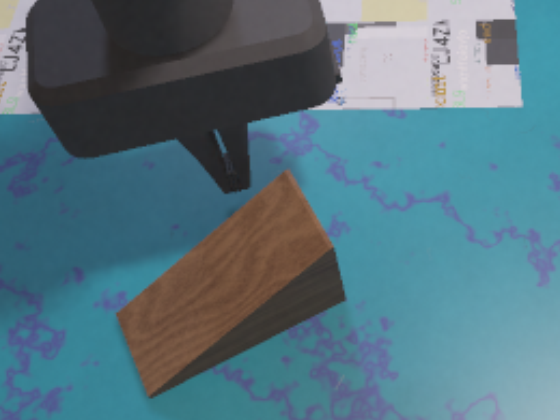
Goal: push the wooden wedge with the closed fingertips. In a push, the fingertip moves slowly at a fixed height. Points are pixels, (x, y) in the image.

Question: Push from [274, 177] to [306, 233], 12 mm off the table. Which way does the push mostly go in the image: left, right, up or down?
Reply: down

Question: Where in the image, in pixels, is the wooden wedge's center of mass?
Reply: [252, 277]

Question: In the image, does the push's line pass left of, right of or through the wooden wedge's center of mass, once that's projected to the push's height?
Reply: Right of it

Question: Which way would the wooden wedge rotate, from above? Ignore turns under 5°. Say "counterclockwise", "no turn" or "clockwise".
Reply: clockwise
